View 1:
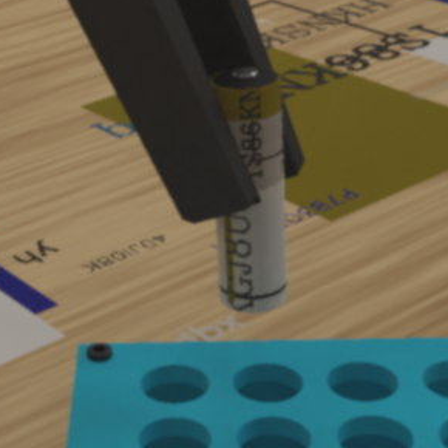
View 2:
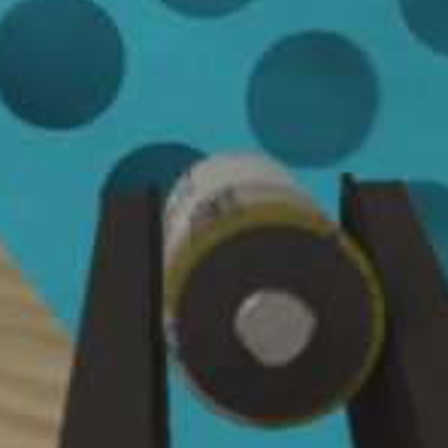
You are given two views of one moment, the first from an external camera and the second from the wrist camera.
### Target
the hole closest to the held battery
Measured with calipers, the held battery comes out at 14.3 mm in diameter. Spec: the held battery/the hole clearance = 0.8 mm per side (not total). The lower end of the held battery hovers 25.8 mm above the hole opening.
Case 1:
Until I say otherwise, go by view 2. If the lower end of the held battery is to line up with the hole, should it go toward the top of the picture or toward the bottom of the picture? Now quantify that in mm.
0.4 mm down
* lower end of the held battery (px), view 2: (235, 224)
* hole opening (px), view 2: (165, 210)
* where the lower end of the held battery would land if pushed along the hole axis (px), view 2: (221, 206)
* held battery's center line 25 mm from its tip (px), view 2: (250, 264)
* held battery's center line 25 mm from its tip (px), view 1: (249, 192)
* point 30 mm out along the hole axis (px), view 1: (268, 268)
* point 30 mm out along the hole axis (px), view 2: (169, 232)
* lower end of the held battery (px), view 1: (253, 297)
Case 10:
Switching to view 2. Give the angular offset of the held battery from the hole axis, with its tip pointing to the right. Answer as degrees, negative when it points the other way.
+0.6
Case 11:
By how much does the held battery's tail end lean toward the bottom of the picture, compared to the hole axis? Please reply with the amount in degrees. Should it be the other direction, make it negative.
+2.6
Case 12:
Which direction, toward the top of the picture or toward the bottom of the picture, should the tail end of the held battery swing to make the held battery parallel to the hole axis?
up
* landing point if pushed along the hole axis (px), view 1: (253, 396)
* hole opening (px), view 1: (267, 382)
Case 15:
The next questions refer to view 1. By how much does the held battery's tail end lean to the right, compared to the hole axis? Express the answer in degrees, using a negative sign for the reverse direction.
-1.8
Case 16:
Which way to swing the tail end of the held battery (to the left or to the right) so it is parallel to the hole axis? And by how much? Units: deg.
1.8 degrees right
